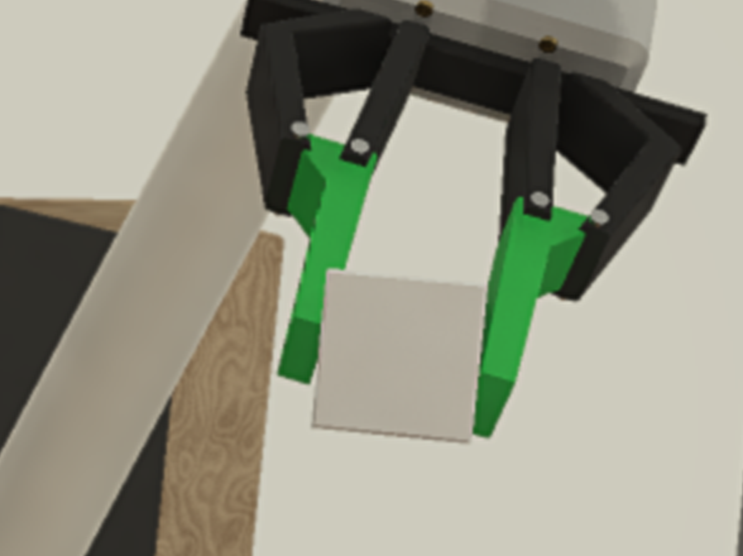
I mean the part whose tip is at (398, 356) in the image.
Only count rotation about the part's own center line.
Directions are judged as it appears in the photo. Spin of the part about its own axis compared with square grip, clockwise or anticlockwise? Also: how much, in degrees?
Anticlockwise, 11.0 degrees
